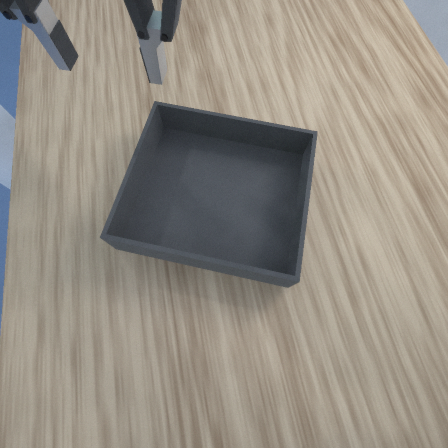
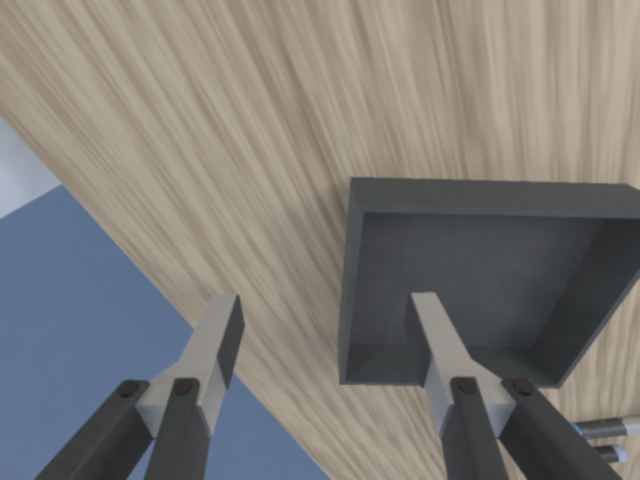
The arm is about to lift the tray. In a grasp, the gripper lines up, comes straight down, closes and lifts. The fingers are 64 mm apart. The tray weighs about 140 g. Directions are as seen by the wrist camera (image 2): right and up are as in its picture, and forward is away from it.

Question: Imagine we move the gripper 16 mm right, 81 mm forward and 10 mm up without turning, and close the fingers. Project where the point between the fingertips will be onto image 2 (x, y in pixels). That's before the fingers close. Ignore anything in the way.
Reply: (347, 267)

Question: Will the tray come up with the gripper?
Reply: Yes

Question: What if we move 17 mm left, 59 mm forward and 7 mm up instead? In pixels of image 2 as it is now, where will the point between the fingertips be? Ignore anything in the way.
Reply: (292, 276)

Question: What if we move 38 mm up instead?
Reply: (323, 212)

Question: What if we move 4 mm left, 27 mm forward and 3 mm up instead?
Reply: (315, 291)

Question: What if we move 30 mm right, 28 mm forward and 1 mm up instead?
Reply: (384, 294)

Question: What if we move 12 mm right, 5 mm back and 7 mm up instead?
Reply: (354, 295)

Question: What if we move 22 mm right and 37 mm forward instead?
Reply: (366, 293)

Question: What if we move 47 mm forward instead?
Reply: (322, 290)
